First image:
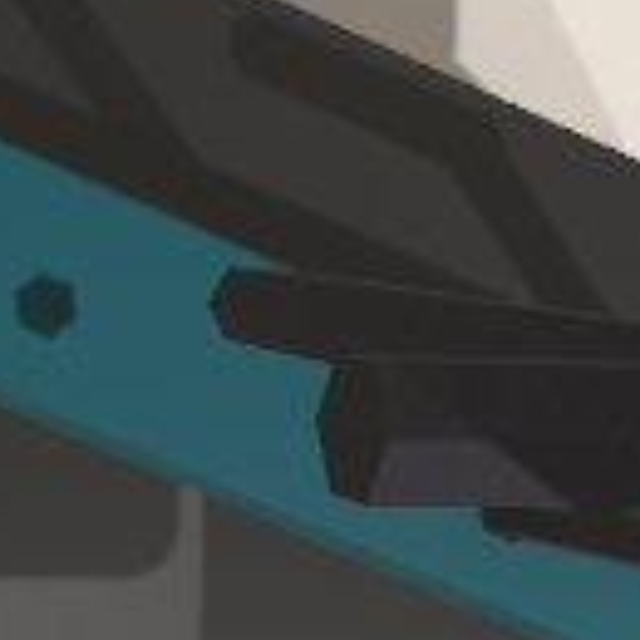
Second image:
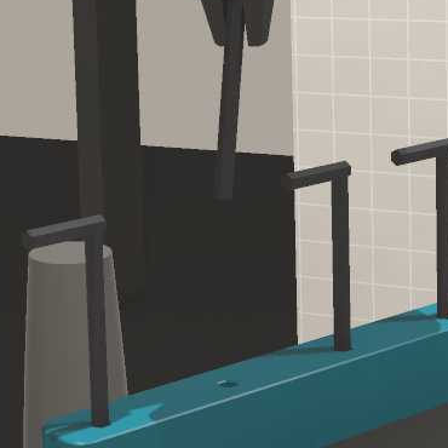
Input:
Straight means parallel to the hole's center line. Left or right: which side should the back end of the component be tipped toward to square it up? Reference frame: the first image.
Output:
Left
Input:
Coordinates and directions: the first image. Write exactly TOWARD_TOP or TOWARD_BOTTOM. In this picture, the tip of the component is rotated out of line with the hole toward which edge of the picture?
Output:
TOWARD_TOP
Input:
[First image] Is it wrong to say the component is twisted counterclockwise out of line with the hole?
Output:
No
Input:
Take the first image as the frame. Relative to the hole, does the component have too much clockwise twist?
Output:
No.
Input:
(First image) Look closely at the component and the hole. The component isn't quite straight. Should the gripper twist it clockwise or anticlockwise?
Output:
clockwise
